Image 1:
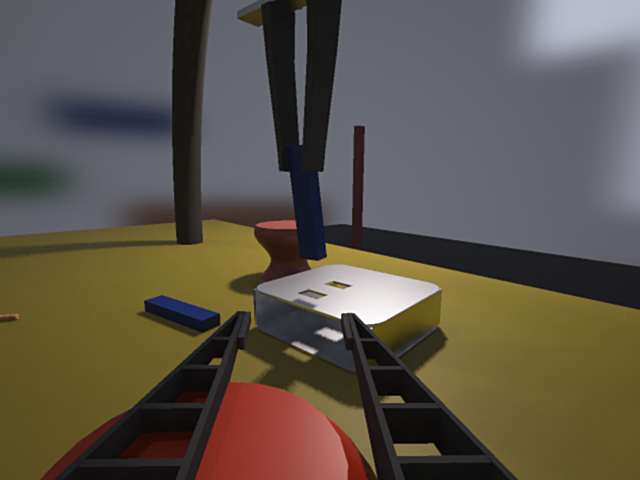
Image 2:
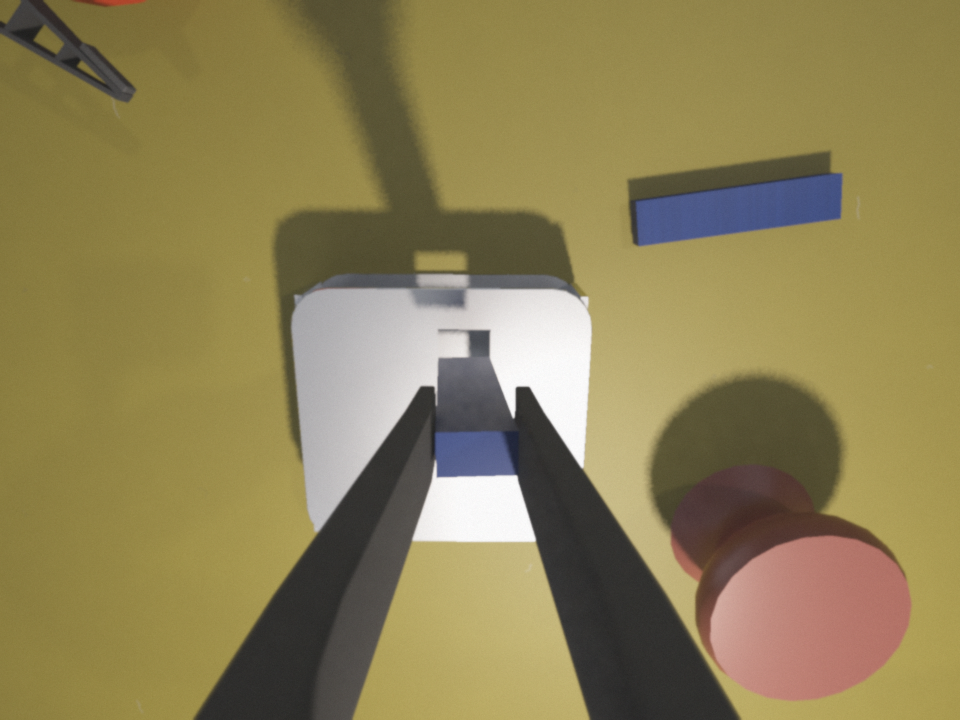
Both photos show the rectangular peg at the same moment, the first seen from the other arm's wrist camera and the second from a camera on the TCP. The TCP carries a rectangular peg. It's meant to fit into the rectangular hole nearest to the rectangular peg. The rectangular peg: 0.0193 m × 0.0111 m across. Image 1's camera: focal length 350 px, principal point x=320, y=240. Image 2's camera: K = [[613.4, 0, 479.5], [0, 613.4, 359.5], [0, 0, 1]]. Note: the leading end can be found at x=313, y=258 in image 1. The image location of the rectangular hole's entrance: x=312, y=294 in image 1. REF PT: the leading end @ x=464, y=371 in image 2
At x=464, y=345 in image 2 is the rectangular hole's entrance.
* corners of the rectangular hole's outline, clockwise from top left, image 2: x=437, y=329, x=490, y=329, x=490, y=361, x=438, y=361
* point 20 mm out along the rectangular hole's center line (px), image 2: x=462, y=359
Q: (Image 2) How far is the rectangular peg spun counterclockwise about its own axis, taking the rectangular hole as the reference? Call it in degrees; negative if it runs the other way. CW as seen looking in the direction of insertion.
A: 0
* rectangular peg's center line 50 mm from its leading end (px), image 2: x=470, y=409
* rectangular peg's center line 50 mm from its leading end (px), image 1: x=306, y=195
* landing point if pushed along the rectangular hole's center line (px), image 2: x=465, y=349
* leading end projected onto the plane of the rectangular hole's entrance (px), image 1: x=313, y=293
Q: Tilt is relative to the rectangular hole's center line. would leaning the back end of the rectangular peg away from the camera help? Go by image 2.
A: yes
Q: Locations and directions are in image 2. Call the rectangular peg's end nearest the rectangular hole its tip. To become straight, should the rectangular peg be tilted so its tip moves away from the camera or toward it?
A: It should be tilted so its tip moves toward the camera.
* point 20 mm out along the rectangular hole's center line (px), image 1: x=312, y=270
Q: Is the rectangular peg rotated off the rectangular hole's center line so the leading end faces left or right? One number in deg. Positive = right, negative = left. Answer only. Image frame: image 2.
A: -3
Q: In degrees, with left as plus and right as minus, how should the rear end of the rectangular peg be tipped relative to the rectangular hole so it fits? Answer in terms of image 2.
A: +3°
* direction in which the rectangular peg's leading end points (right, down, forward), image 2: [-0.06, -0.20, 0.98]
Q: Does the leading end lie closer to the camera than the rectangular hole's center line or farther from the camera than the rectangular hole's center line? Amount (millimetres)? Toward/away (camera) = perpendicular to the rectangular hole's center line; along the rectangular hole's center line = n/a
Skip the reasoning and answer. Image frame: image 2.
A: farther, 1.8 mm
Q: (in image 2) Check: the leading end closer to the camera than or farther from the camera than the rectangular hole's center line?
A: farther
